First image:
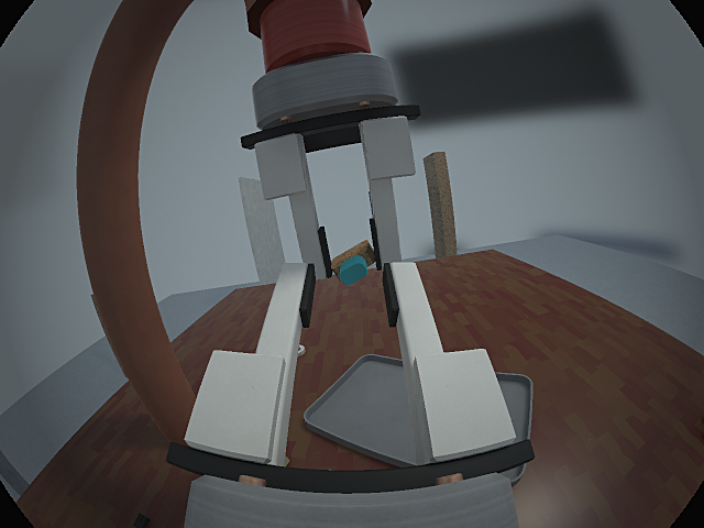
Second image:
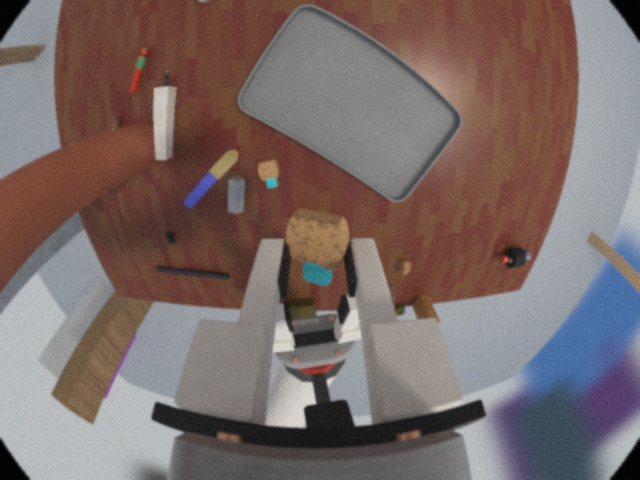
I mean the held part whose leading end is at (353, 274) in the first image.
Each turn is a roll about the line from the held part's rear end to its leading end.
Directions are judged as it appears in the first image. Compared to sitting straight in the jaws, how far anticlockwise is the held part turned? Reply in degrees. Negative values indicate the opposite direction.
22

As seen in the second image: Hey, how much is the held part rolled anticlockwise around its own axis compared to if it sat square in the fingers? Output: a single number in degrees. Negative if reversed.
-22

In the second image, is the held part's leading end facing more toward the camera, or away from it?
away

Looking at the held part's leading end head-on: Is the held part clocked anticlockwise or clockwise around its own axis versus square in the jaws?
anticlockwise

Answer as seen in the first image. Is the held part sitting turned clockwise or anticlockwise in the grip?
anticlockwise
